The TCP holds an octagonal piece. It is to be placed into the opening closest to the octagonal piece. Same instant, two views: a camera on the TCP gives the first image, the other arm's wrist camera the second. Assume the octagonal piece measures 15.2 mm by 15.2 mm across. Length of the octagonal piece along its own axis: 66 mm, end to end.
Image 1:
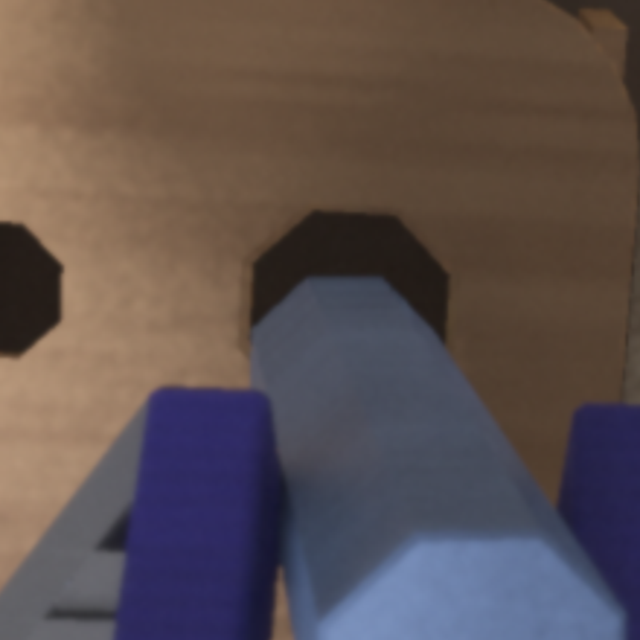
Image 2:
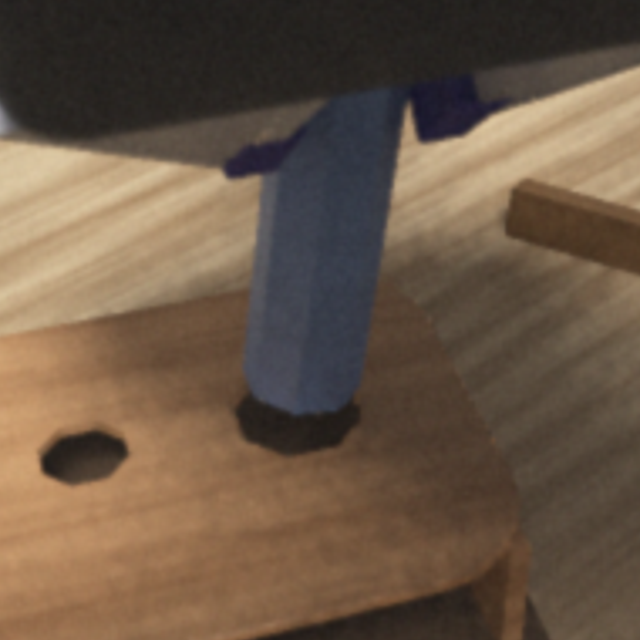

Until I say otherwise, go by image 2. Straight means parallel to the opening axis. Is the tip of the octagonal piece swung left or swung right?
It's swung left.

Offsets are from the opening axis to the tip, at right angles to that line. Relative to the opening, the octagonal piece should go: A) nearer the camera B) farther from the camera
B

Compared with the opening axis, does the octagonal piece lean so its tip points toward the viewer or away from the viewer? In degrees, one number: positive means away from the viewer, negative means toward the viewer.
-5

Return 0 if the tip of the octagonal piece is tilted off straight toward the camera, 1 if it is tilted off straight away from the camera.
0

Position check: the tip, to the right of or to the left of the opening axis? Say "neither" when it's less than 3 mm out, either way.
neither

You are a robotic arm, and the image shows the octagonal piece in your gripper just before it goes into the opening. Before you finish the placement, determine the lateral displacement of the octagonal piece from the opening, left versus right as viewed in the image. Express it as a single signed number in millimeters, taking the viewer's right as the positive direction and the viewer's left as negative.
+0.7 mm
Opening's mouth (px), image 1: (348, 311)
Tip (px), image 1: (341, 365)
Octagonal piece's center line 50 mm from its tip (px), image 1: (426, 569)
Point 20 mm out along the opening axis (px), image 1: (330, 373)
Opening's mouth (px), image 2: (297, 407)
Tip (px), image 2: (301, 380)
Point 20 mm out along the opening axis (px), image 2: (290, 297)
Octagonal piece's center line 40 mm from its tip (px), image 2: (336, 115)
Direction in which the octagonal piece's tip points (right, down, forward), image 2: [-0.14, 0.77, 0.63]
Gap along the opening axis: 7.6 mm
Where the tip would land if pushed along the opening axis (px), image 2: (303, 420)
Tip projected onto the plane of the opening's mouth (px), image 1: (347, 342)

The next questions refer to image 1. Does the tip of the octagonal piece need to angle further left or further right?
Further right

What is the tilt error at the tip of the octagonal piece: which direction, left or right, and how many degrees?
Left, 10°
